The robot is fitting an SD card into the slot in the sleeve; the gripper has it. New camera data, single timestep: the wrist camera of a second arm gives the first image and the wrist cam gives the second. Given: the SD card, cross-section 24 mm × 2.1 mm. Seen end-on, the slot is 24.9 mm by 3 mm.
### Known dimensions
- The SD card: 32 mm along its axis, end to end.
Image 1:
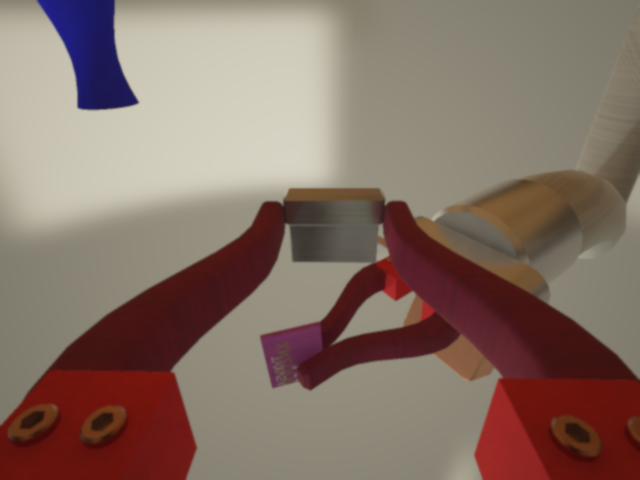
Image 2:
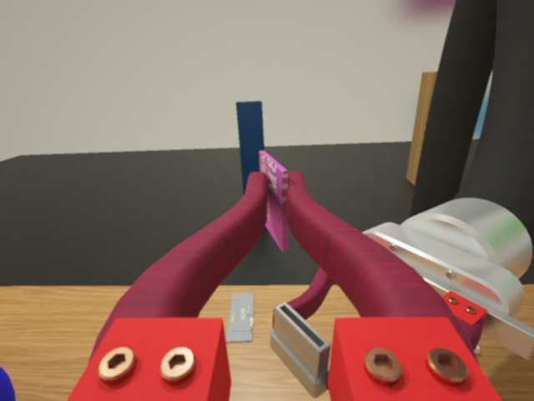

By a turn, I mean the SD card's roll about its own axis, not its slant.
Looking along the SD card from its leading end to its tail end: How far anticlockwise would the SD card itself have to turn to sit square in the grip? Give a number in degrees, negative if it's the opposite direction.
20
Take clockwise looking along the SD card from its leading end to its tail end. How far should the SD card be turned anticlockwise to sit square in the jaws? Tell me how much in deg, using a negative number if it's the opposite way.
20
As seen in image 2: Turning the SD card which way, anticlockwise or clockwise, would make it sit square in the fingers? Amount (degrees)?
Clockwise, 20°
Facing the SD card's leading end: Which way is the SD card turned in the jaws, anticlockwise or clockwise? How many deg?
Clockwise, 20°
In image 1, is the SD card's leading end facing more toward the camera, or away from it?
Toward
